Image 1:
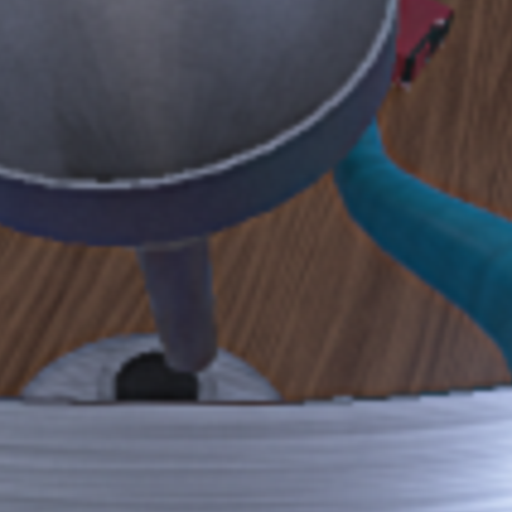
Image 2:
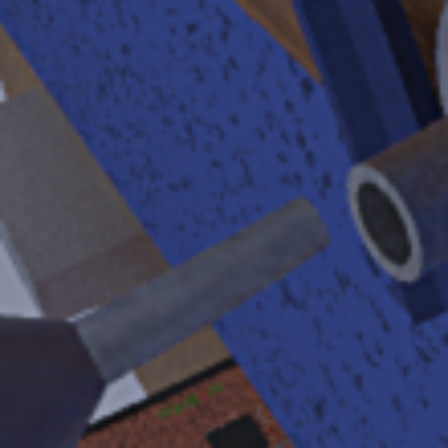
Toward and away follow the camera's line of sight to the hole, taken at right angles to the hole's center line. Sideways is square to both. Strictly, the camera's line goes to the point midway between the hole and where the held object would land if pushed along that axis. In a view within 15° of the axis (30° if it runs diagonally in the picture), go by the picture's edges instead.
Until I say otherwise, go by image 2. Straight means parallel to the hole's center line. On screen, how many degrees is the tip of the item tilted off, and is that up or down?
4.6°, up
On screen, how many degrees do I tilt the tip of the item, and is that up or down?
4.6°, down
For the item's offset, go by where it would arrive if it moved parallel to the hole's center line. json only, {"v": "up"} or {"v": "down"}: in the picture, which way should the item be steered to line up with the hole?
{"v": "down"}
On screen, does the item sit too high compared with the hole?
Yes
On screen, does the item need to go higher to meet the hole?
No
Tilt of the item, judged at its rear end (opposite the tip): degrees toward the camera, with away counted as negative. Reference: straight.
-7.2°
